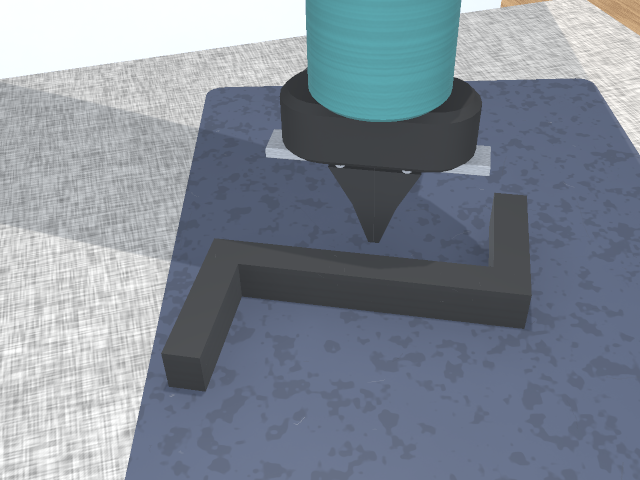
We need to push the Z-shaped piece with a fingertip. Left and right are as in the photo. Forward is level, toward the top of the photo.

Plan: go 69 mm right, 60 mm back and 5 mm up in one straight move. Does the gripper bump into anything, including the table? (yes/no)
yes
